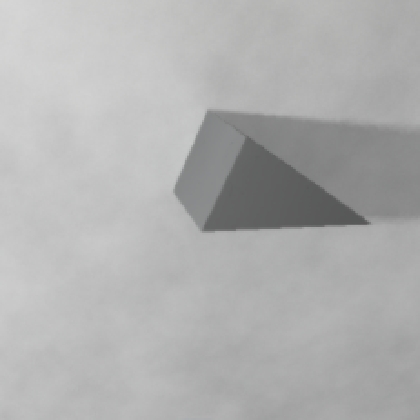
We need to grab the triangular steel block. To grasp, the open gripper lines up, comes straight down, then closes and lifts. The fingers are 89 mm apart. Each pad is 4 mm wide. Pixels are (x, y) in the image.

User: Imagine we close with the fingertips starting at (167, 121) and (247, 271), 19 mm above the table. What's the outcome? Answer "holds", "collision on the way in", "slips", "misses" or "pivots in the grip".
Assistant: slips
